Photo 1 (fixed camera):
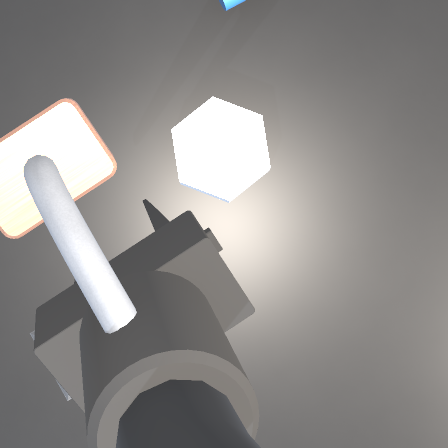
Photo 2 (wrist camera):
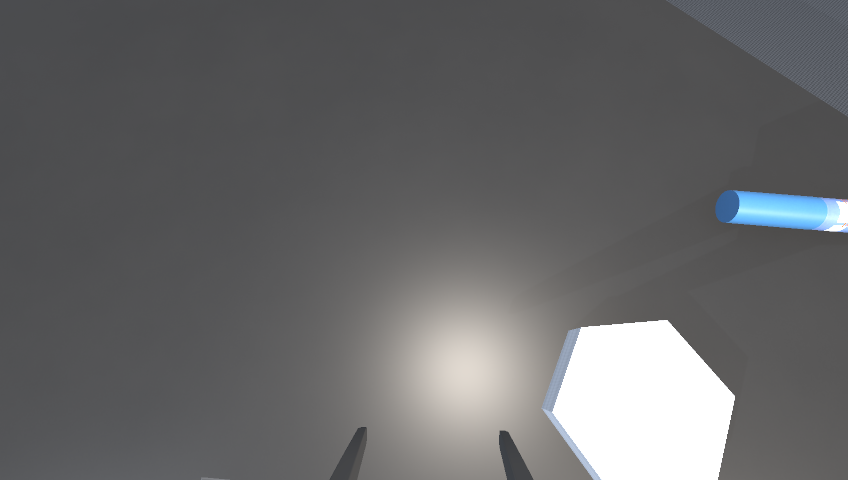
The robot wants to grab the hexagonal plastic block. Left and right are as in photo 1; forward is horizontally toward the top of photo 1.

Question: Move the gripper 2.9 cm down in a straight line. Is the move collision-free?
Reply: Yes.
